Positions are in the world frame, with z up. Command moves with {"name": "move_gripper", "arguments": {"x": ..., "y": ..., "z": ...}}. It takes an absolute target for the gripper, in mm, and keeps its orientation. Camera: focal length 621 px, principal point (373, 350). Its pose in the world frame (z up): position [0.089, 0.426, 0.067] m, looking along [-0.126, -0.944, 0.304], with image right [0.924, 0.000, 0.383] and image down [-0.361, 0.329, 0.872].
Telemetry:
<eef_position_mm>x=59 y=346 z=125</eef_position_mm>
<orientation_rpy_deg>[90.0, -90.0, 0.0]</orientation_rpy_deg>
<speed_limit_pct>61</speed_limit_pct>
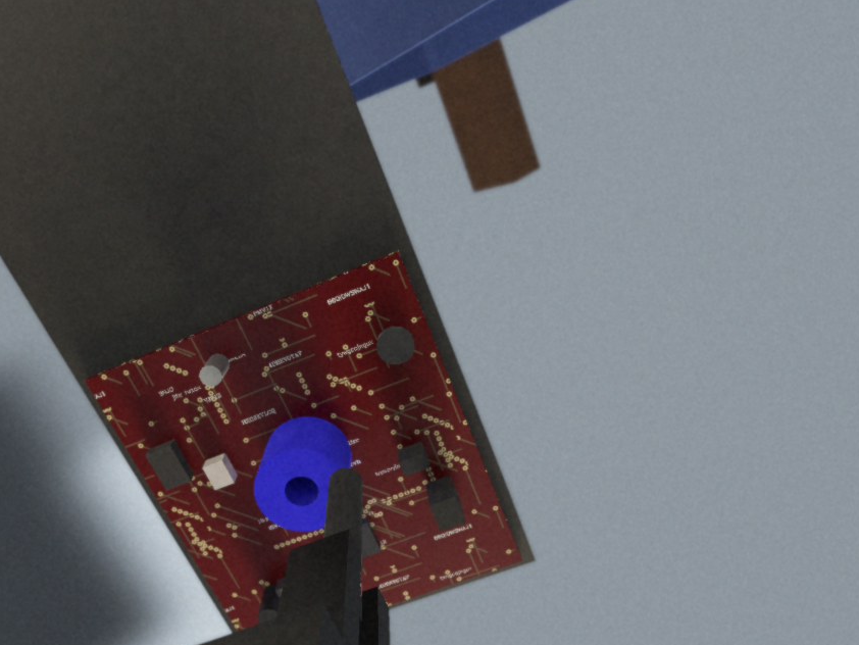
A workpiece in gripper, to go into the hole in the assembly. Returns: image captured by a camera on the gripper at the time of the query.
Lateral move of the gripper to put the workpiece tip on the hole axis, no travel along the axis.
{"name": "move_gripper", "arguments": {"x": 50, "y": 346, "z": 124}}
